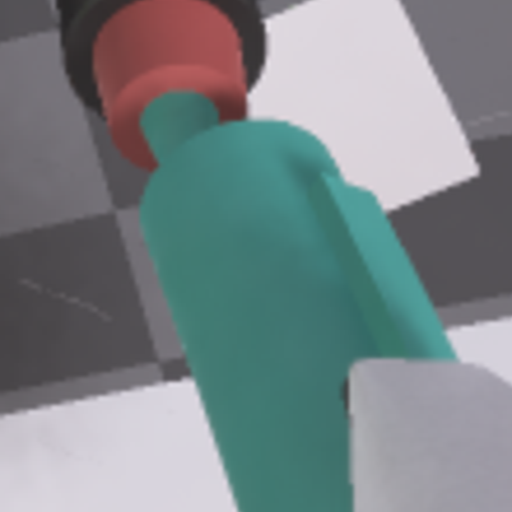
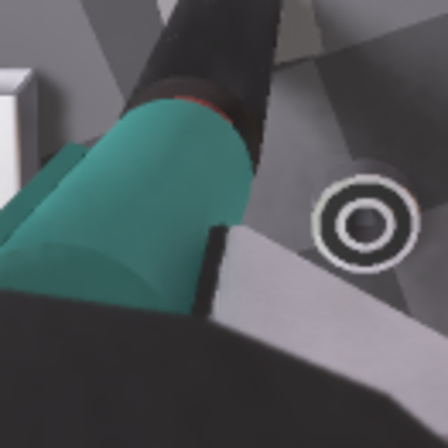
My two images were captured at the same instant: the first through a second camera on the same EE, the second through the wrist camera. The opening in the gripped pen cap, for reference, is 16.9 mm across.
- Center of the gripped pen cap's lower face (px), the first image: [239, 199]
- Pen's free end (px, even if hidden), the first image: [188, 168]
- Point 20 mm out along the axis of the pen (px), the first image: [215, 312]
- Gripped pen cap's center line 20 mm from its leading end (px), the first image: [300, 342]
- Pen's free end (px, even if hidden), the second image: [170, 200]
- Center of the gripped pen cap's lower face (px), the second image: [174, 175]
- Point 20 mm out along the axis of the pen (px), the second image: [149, 270]
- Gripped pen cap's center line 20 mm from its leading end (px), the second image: [146, 222]
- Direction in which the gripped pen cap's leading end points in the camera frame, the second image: [0.05, -0.29, 0.96]
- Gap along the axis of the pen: 2.9 mm
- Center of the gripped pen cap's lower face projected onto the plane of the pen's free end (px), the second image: [177, 166]
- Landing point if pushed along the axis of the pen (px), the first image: [235, 181]
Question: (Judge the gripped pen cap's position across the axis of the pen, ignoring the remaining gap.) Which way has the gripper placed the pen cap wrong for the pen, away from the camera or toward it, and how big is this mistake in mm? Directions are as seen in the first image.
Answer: Away from the camera, 2.7 mm.
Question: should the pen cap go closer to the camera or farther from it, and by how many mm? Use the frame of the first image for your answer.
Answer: closer to the camera, 2.7 mm
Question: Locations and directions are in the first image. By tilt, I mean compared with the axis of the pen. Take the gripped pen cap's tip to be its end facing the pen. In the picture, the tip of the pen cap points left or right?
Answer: left
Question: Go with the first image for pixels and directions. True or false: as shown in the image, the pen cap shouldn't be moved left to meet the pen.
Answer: False
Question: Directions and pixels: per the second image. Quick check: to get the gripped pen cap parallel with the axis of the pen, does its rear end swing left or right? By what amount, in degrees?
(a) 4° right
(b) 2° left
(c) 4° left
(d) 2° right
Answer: a
